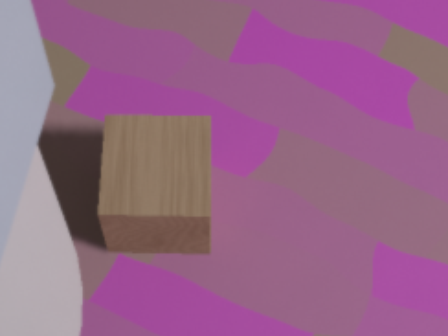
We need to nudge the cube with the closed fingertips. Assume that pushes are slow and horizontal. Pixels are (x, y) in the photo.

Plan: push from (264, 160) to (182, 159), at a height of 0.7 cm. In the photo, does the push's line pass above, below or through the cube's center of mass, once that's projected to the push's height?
Above it

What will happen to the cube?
It slides, and turns counterclockwise by about 35° (seen from above).
